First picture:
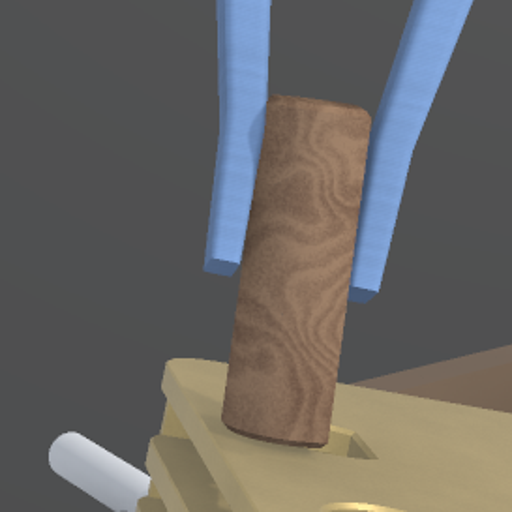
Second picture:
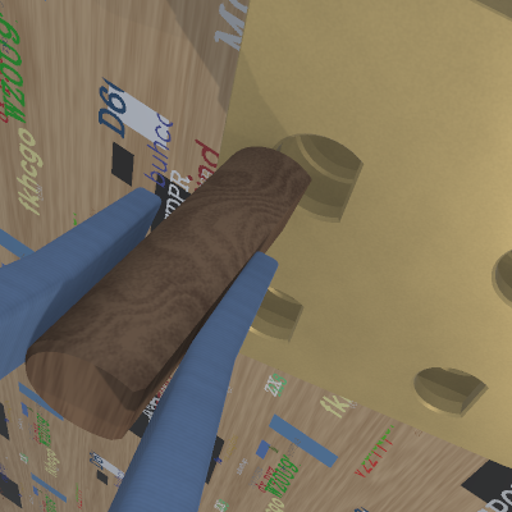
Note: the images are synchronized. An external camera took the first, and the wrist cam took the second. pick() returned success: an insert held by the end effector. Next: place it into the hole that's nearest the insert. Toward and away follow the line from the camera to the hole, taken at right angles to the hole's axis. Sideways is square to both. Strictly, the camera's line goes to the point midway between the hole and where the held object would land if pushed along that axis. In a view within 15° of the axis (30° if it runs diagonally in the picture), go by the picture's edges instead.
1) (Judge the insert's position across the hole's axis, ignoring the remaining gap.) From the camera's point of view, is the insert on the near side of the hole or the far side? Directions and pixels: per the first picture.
The near side.
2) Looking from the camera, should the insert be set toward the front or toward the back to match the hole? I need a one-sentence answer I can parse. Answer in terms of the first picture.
It should be set toward the back.
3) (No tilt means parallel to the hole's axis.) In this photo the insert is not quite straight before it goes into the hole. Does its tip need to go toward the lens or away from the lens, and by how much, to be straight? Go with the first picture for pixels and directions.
Away from the lens, 2°
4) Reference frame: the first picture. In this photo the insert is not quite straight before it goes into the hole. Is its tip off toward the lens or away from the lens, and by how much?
Toward the lens, 2°
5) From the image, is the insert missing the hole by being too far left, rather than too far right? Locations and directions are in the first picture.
Yes
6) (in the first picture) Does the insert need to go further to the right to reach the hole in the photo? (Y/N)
Y
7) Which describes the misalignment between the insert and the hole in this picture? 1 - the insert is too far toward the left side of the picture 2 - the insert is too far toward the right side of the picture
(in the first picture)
1
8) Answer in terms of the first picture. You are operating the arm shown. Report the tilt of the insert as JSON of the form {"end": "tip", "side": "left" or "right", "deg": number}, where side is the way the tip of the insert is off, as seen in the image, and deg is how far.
{"end": "tip", "side": "right", "deg": 4}
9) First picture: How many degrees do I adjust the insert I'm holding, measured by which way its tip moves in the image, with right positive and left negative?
-4°
